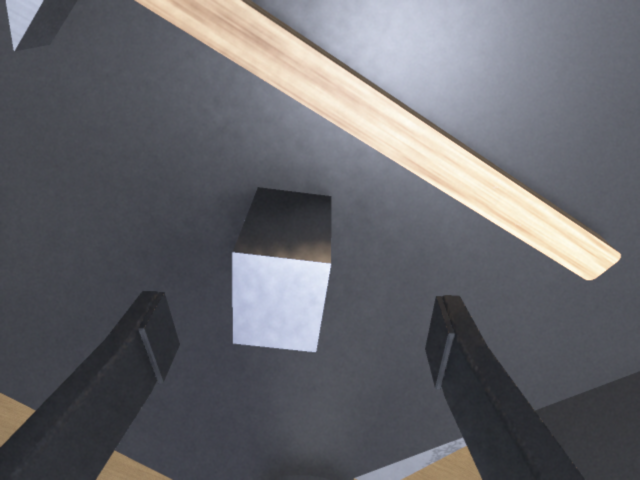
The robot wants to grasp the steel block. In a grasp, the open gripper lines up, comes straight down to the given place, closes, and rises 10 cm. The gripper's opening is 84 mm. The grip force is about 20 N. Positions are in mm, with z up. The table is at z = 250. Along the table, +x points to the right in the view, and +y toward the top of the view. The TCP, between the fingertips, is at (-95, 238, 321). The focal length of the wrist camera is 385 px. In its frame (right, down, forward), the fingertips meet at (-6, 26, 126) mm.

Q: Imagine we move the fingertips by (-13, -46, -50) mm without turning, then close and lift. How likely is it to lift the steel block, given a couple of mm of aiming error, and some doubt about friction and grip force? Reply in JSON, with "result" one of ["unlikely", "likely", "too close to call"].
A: {"result": "unlikely"}

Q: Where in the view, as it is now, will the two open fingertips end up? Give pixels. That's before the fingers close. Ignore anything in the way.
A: (201, 314) and (368, 316)

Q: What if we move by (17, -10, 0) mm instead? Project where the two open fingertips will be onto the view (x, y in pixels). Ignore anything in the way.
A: (227, 341) and (474, 346)

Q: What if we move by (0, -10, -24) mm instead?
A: (200, 294) and (412, 297)

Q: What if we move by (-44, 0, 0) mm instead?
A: (43, 315) and (295, 319)

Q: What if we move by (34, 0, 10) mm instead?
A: (273, 345) and (552, 350)

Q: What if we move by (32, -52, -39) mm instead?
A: (288, 339) and (462, 342)

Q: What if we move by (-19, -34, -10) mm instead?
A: (154, 362) and (363, 366)

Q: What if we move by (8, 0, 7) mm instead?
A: (190, 336) and (460, 341)

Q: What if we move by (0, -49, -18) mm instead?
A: (210, 371) and (402, 375)
